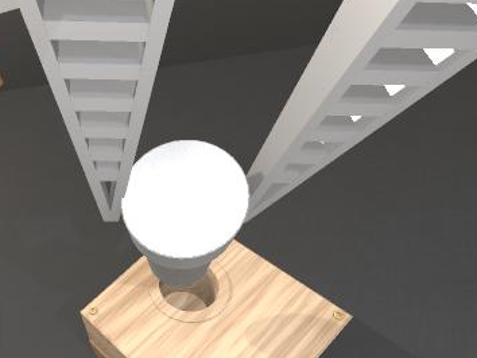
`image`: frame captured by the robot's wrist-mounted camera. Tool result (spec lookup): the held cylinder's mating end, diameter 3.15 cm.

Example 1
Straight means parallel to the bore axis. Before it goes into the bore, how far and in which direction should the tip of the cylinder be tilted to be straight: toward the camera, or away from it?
21° toward the camera

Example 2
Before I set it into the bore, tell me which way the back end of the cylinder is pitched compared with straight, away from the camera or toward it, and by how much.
Toward the camera by 21°

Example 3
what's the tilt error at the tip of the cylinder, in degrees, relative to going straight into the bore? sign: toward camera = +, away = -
-21°

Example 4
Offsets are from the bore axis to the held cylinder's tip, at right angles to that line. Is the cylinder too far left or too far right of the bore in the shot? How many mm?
Left, 7.7 mm
